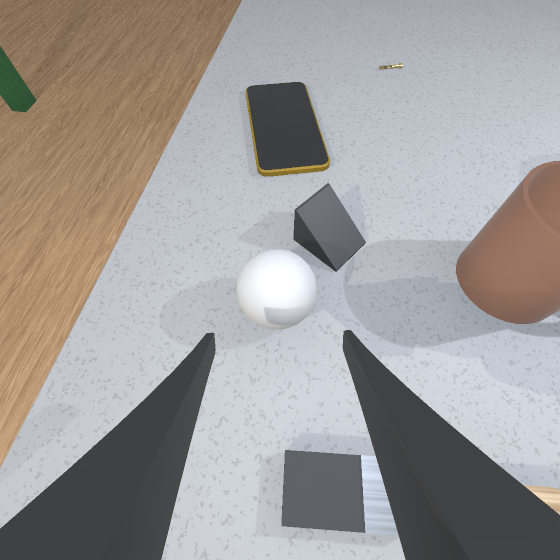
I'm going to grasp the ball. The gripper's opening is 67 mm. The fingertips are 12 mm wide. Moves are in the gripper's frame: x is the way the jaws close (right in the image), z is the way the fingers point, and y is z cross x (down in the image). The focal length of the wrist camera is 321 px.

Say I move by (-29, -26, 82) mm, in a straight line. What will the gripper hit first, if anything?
The ball

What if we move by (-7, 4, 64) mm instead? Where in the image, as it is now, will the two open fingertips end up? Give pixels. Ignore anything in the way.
(221, 299) and (315, 298)

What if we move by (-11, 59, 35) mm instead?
(216, 390) and (313, 388)

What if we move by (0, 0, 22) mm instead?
(221, 322) and (335, 320)

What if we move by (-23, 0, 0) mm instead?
(171, 342) and (299, 339)

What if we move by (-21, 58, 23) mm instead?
(197, 401) and (299, 399)

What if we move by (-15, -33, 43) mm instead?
(198, 258) and (307, 256)

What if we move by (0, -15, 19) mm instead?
(218, 300) and (337, 298)

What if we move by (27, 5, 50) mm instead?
(268, 309) and (367, 307)
